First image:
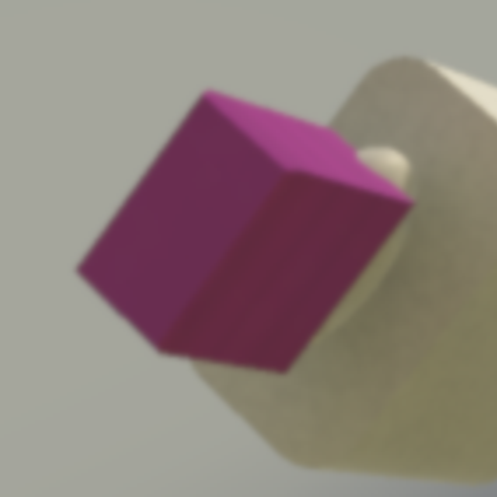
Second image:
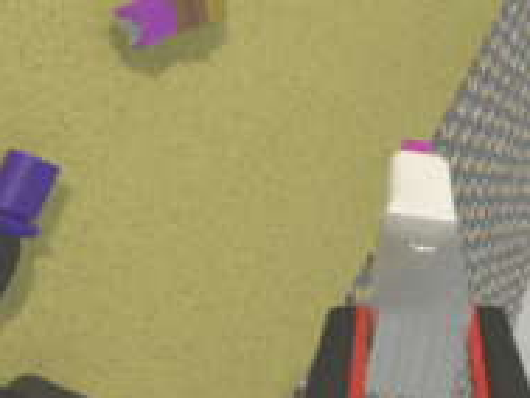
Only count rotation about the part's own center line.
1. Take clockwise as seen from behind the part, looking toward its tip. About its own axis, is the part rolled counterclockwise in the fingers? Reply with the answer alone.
no
